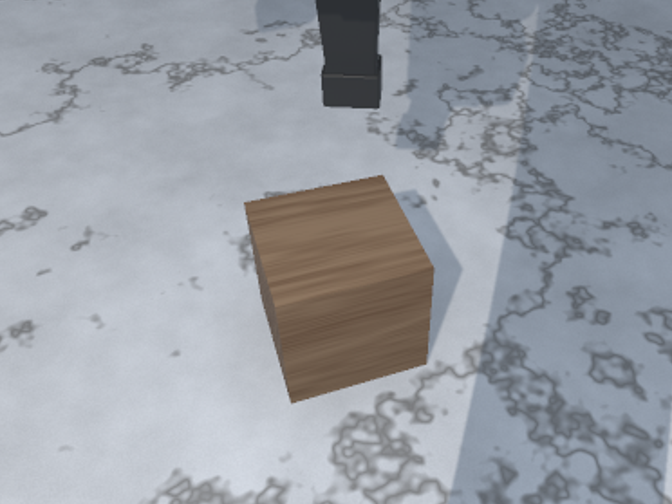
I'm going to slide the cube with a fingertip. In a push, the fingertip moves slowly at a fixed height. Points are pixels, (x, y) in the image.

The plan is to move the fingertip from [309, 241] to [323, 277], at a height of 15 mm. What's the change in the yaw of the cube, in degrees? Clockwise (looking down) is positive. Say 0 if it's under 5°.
0

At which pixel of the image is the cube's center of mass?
[338, 286]

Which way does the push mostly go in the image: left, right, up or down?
down
